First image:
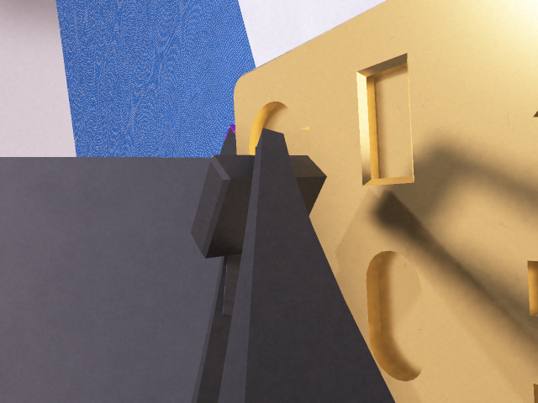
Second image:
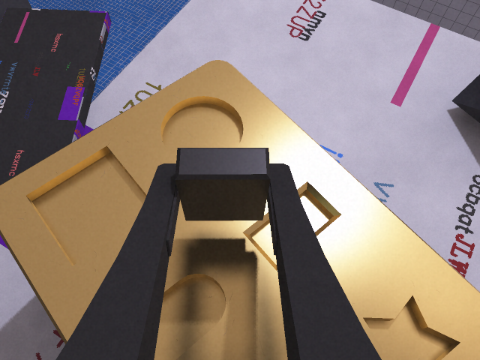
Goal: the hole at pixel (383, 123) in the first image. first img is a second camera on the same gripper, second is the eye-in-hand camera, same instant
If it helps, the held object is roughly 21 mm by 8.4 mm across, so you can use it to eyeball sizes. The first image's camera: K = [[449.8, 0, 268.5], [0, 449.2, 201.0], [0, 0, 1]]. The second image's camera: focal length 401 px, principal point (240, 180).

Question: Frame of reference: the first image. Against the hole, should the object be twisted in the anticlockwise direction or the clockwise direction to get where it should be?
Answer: anticlockwise
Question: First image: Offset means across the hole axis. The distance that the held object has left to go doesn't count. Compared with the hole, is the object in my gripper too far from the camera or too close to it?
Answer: It's too far from the camera.
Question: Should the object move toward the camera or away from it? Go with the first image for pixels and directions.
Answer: toward
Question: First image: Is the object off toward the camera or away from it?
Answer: away
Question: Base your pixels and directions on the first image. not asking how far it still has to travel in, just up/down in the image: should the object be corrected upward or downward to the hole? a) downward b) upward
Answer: b
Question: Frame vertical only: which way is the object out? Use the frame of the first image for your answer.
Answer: Toward the bottom
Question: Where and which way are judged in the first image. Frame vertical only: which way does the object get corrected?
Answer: Toward the top
